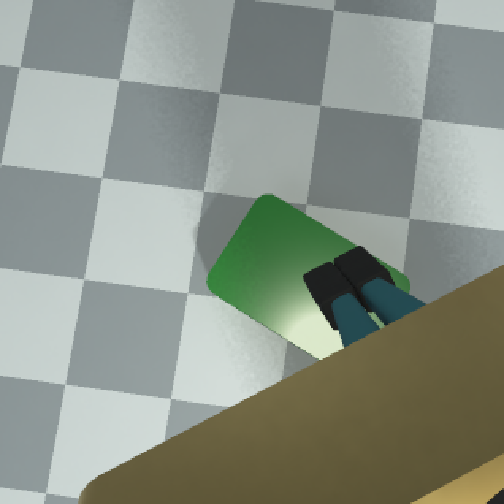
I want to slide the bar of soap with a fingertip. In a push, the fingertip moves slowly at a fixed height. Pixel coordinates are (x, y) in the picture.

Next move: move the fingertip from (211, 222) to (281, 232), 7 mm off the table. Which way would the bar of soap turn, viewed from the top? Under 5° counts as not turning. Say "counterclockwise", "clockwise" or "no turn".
clockwise
